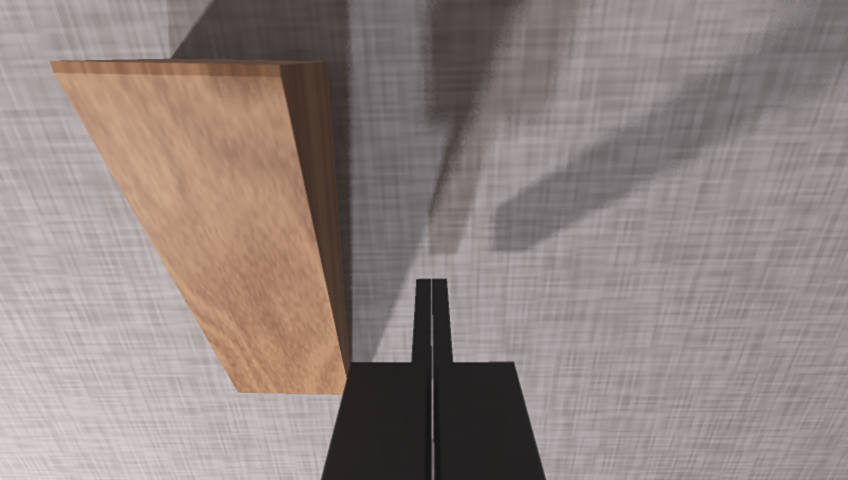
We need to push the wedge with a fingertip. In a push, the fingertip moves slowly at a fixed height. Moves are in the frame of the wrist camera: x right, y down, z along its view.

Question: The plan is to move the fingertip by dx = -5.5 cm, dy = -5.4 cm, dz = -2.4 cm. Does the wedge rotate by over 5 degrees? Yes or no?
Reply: Yes

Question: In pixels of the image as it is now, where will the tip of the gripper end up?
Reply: (199, 83)
